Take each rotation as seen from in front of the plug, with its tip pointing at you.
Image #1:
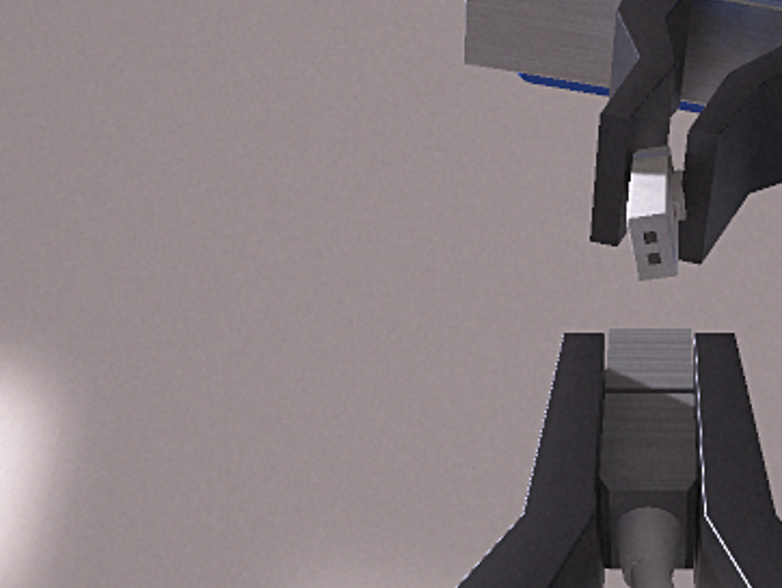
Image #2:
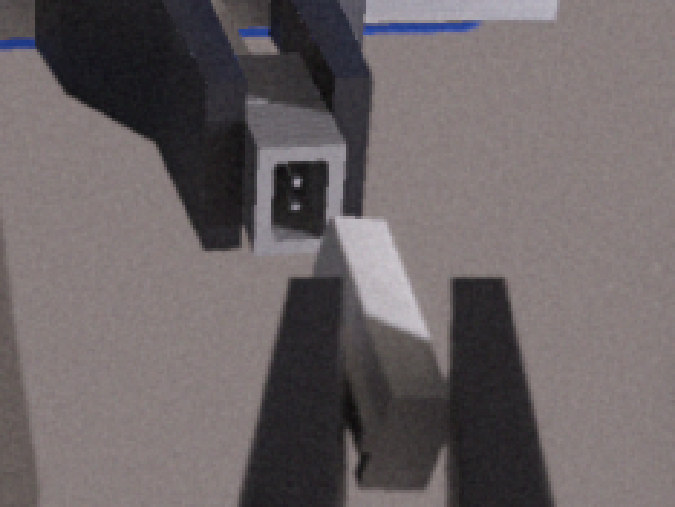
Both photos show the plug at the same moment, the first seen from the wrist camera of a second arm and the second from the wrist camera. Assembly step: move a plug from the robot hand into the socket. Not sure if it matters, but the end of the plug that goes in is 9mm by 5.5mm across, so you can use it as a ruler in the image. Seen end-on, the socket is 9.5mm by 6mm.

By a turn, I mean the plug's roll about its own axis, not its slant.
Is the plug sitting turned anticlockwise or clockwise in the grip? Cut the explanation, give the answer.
Anticlockwise

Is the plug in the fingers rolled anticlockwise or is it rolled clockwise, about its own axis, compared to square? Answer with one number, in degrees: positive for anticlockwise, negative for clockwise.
16
